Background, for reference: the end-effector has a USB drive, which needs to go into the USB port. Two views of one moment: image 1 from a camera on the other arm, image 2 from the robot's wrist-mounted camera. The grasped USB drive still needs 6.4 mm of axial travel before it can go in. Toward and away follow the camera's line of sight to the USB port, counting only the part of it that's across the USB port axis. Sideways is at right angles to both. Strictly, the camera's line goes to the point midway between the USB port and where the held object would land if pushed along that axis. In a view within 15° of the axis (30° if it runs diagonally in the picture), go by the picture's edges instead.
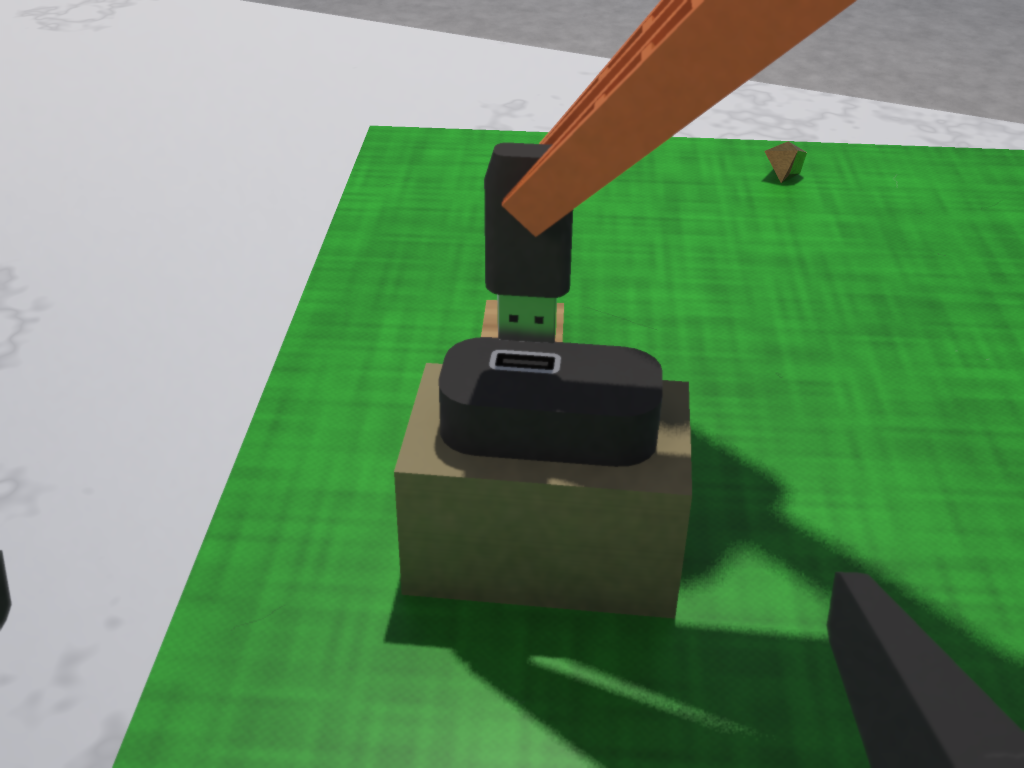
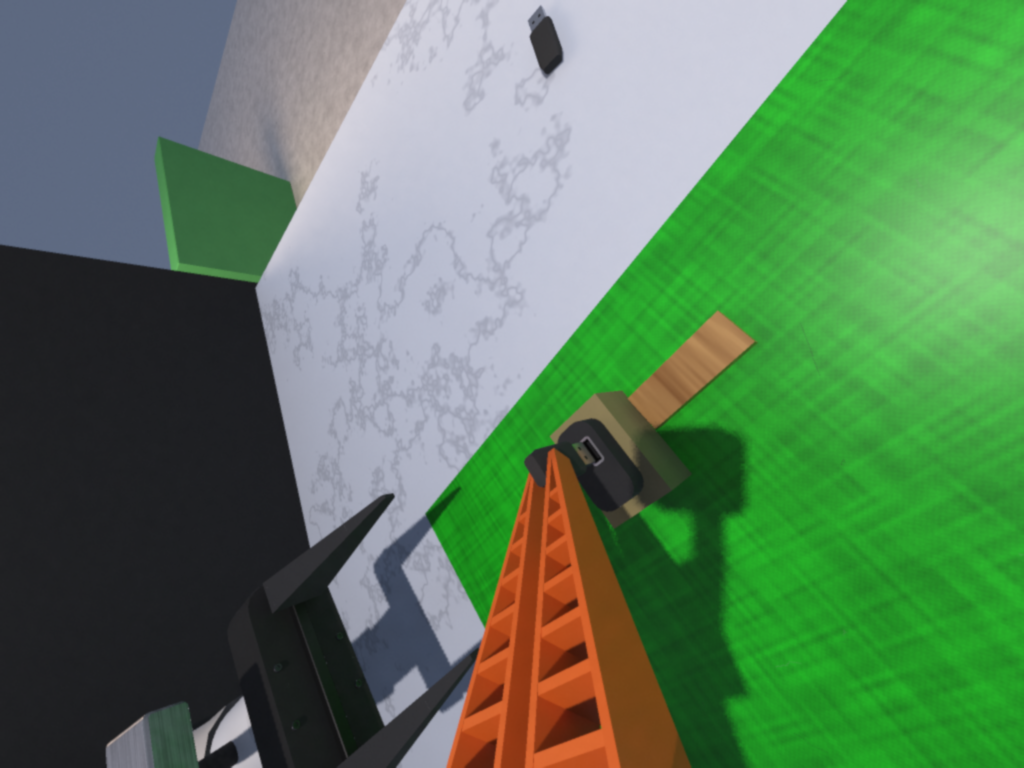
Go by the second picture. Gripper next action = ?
It's lined up and straight, so guide it straight in.
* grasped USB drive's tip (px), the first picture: [527, 336]
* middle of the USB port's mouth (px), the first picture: [525, 361]
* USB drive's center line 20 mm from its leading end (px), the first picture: [528, 253]
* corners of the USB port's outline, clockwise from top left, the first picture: [497, 352], [555, 356], [553, 370], [494, 366]
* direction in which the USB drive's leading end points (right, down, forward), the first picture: [-0.01, 0.81, 0.58]
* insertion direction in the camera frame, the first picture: [-0.01, 0.81, 0.59]
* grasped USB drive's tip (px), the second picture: [585, 453]
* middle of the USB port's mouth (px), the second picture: [591, 451]
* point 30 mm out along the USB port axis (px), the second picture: [559, 462]
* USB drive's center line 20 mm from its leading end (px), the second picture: [564, 461]
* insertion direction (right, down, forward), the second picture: [0.63, -0.04, 0.77]
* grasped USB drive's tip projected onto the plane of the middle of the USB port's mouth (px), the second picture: [591, 451]
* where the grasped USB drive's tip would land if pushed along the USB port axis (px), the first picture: [526, 361]
